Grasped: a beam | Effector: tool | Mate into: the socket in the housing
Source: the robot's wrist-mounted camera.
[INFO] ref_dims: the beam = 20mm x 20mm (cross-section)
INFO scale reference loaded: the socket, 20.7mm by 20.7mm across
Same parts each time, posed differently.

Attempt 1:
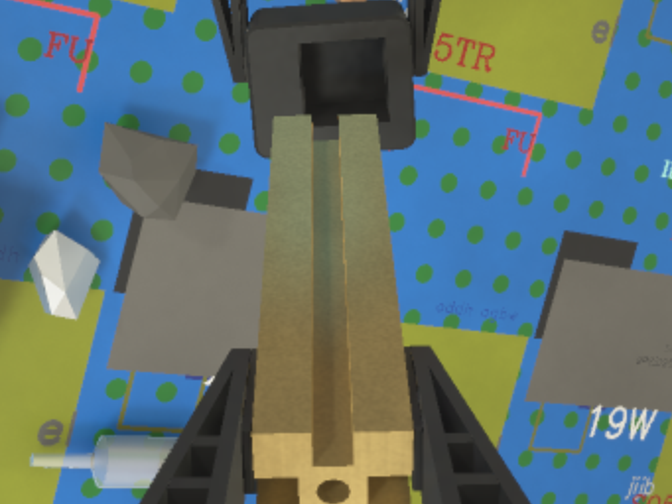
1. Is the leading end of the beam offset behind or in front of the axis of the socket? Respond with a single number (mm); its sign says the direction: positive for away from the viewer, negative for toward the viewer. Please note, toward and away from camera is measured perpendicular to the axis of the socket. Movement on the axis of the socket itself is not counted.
4
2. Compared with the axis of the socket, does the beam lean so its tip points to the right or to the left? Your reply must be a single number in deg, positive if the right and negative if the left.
0
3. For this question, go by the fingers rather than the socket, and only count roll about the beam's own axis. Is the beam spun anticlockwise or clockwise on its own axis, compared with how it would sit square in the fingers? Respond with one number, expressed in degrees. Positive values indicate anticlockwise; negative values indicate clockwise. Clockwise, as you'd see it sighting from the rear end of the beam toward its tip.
0
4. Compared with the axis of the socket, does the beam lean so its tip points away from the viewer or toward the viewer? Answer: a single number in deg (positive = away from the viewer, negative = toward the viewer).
-11
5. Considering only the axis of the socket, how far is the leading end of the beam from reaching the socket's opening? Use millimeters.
Can't tell exactly from nearly end-on: probably 21 to 48 mm. A look from the side would help.

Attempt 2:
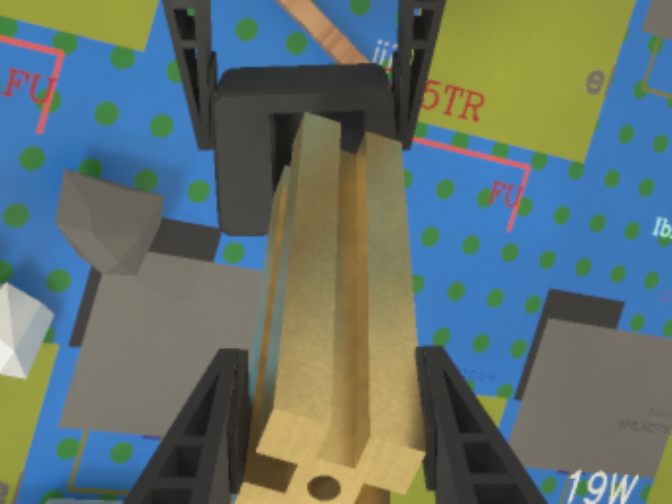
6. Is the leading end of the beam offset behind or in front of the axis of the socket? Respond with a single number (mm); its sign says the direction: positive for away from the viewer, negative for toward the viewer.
-3
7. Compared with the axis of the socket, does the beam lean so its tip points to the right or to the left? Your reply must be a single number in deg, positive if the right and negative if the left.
2
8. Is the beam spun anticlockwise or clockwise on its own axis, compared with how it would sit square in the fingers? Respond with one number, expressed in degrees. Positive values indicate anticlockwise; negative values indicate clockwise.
-20
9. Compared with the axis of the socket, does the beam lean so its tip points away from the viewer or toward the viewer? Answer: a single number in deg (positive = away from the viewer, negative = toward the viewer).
-9
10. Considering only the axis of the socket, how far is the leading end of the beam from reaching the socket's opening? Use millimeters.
17 mm

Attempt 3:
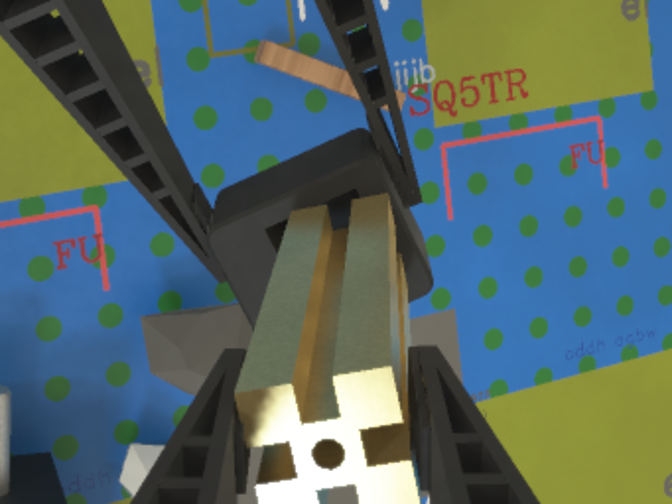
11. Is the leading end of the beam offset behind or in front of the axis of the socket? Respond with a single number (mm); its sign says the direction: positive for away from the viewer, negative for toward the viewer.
-1
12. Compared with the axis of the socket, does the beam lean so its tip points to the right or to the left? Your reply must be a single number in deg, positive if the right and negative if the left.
3
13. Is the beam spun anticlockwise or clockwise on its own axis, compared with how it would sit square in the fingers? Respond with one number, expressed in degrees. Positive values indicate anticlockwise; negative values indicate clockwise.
11
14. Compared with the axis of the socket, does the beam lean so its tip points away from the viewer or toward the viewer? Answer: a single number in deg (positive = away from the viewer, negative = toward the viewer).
6
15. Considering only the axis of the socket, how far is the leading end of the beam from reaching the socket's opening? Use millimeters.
2 mm

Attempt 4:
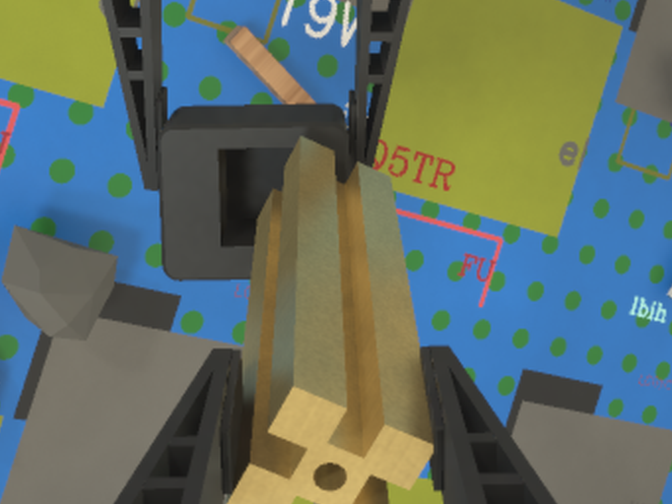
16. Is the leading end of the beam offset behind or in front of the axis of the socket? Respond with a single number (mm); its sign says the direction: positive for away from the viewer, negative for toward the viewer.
-1
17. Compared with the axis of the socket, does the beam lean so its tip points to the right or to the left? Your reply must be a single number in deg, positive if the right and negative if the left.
0
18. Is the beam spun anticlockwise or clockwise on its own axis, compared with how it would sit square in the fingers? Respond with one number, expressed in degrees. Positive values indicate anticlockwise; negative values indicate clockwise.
-27
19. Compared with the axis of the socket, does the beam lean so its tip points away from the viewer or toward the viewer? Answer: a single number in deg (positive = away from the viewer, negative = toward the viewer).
-9
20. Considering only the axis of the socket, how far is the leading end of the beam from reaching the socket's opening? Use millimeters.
4 mm

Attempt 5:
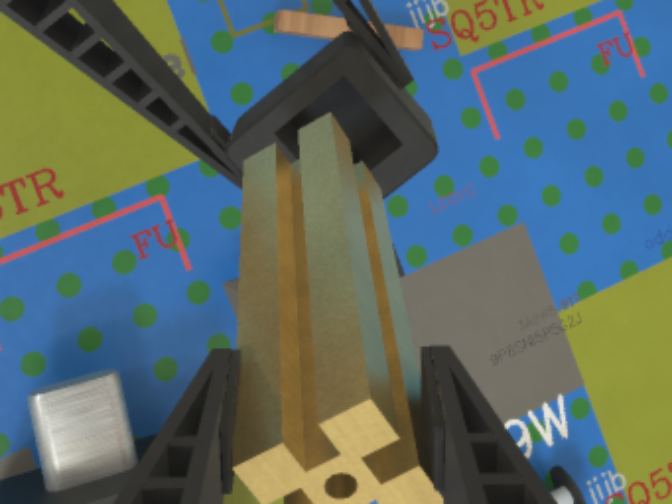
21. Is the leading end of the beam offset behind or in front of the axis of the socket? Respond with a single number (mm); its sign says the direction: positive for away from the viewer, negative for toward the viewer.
0
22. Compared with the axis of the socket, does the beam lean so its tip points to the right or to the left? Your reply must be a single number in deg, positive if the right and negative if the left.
-6
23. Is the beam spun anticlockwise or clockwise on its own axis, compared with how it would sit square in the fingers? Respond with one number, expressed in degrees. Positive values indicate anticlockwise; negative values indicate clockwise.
30
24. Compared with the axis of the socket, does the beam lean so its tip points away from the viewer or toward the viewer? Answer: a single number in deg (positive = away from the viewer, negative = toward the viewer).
-10
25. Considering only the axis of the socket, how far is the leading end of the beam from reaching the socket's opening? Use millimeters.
28 mm

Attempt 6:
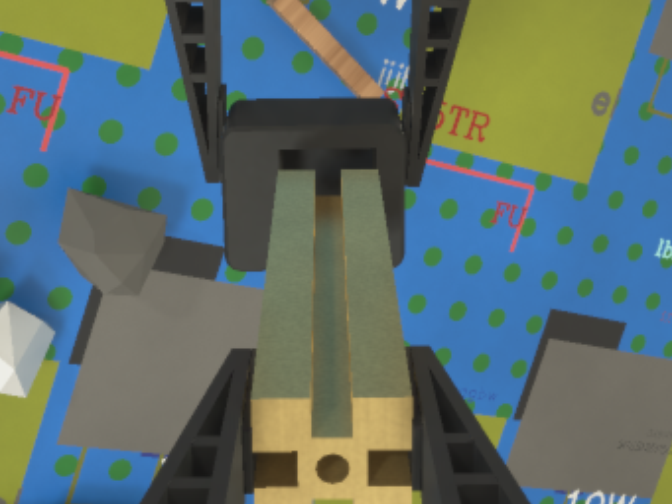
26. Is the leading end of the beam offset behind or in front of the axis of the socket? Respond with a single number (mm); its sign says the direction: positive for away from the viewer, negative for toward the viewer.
0
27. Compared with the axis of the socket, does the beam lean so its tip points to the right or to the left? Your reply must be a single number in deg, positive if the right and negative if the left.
0
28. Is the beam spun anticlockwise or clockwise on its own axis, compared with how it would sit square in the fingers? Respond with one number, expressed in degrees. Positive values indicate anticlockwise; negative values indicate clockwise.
0
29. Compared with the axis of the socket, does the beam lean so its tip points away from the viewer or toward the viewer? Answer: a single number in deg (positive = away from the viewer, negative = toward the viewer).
0
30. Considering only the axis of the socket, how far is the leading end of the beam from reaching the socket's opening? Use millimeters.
12 mm

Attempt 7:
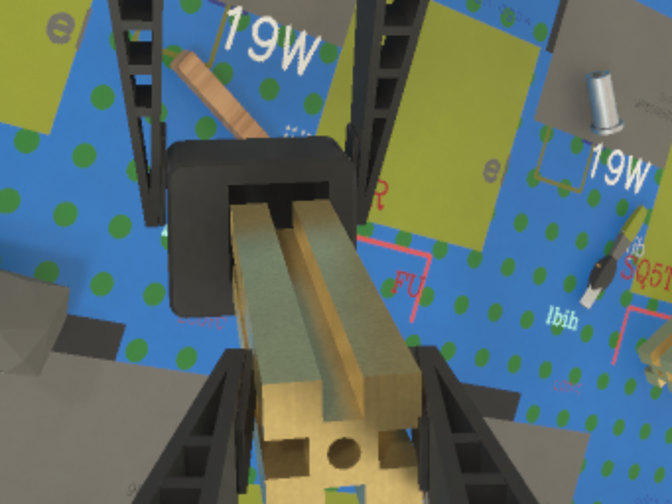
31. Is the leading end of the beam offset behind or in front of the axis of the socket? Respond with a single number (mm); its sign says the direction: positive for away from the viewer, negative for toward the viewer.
2
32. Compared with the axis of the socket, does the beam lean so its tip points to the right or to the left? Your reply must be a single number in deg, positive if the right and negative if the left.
1
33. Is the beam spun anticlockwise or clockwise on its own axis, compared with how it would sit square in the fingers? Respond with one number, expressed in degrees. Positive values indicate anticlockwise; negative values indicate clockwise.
0
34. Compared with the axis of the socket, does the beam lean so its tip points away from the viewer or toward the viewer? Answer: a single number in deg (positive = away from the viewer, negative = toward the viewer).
1
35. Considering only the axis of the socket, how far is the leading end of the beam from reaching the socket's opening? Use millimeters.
4 mm

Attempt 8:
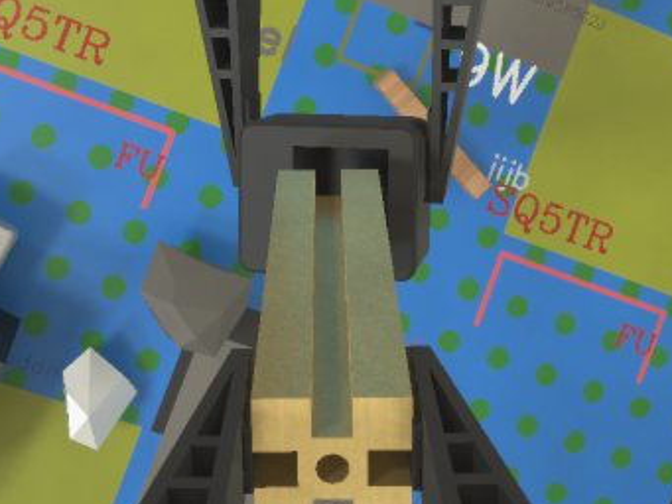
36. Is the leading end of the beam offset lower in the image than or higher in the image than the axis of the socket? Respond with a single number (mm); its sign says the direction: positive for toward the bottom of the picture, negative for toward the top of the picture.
2
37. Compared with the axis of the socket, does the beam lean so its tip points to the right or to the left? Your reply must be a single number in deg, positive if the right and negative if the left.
-13
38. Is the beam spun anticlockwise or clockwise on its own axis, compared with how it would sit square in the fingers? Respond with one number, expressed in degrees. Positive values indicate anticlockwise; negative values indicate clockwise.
0
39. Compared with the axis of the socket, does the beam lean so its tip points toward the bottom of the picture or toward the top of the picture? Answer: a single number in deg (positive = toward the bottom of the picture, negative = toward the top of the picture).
-12
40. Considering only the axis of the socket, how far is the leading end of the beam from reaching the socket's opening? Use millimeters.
11 mm
